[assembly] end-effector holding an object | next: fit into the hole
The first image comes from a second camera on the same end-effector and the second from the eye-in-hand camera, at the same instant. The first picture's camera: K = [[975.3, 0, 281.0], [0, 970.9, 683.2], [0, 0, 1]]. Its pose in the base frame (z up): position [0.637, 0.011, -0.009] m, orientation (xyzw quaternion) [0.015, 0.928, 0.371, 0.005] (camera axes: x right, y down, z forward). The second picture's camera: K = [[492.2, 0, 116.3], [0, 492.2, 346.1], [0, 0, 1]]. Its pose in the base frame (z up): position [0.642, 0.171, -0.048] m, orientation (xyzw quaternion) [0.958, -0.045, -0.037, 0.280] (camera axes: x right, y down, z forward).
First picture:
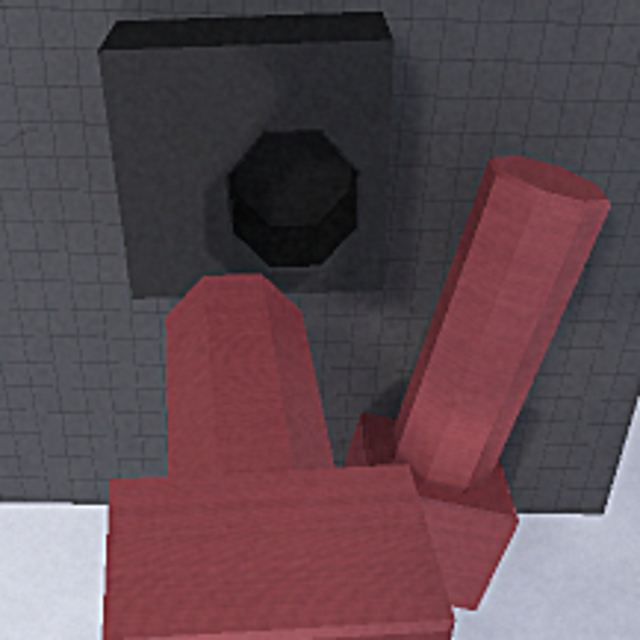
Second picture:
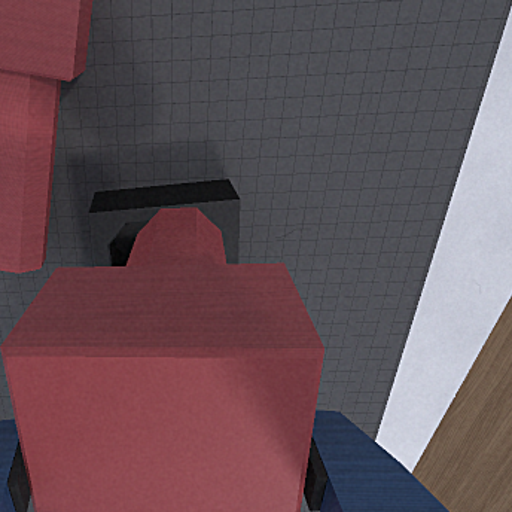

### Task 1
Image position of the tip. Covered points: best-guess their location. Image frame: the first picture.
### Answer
(234, 337)
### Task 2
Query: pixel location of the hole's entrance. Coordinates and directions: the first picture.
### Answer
(294, 204)
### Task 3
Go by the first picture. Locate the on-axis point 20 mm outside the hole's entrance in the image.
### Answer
(294, 234)
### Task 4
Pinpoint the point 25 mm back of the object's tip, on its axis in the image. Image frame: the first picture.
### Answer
(241, 398)
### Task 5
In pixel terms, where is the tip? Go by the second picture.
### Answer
(179, 248)
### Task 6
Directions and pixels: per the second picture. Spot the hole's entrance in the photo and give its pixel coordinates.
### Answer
(144, 255)
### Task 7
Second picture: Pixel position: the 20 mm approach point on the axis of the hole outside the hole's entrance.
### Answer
(144, 274)
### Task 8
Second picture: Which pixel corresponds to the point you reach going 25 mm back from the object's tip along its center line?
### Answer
(176, 272)
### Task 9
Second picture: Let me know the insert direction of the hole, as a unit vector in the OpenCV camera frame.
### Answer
[0.05, -0.54, 0.84]
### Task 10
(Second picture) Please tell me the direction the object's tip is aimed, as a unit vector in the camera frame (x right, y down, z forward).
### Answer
[0.14, -0.48, 0.87]
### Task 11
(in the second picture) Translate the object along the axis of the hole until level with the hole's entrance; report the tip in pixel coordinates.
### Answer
(173, 216)
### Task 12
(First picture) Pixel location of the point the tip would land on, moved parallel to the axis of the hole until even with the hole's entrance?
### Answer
(239, 275)
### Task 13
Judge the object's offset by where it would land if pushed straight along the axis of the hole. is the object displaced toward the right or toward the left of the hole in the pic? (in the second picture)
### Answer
toward the right
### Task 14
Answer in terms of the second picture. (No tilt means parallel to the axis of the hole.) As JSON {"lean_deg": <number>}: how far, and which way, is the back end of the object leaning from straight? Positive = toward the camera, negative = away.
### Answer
{"lean_deg": 4}
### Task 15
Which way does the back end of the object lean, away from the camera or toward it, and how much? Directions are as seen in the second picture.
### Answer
Toward the camera, 4 degrees.
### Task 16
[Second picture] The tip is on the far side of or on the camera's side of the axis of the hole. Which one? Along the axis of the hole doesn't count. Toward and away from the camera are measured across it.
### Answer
camera's side
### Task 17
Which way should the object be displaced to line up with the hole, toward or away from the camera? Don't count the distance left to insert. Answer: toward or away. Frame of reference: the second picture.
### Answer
away
